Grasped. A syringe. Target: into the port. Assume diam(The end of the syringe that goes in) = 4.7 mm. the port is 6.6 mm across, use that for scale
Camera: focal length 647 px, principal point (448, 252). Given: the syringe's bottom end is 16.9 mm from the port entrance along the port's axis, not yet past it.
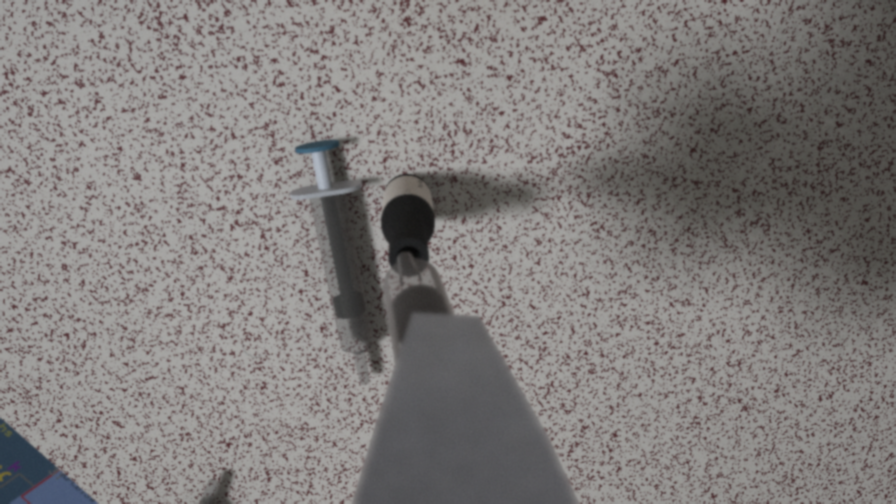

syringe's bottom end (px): (405, 259)
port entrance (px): (408, 257)
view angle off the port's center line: 19°
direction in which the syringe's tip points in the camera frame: [-0.15, -0.33, 0.93]
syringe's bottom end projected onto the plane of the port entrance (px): (404, 237)
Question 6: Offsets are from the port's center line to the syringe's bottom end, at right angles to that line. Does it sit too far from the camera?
No.
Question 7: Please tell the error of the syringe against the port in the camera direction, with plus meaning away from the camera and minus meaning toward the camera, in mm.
-5.5 mm
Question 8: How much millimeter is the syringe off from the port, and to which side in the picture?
0.9 mm to the left
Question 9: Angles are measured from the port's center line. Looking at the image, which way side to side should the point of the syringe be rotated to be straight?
Right
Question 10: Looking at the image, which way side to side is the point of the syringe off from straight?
Left
